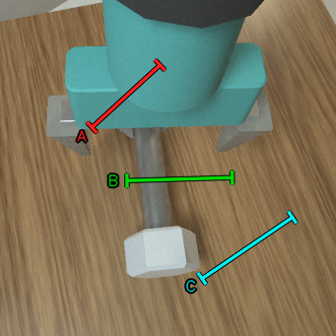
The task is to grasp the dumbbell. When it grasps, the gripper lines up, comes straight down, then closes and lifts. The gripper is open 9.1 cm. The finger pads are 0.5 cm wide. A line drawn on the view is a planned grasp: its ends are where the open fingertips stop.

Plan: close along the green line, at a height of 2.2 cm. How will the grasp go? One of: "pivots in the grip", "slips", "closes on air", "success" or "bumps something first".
success
